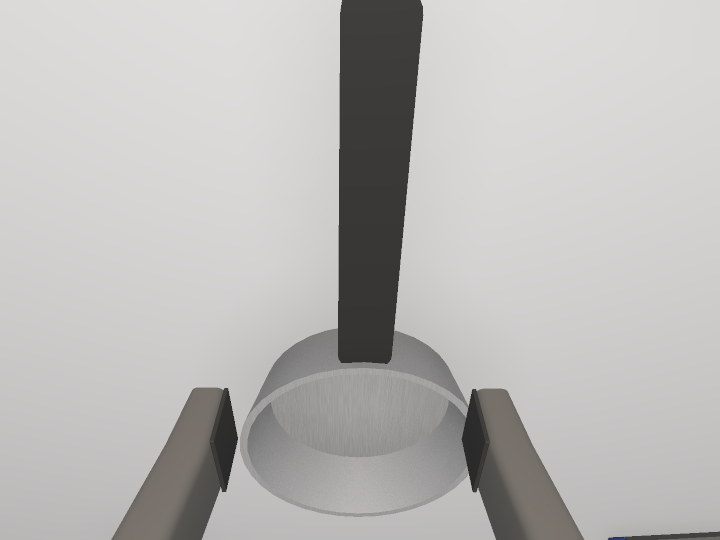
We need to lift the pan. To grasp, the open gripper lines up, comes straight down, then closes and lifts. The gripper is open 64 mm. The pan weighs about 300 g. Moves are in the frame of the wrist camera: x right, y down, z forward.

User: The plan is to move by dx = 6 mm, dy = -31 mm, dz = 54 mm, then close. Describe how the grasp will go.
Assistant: It's held firmly, and lifts cleanly.
